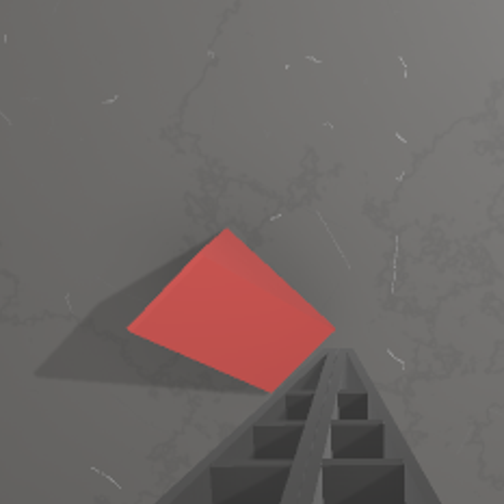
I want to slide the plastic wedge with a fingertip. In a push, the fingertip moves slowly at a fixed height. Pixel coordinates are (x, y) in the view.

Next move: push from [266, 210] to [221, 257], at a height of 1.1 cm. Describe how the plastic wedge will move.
It slides, and turns counterclockwise by about 20° (seen from above).
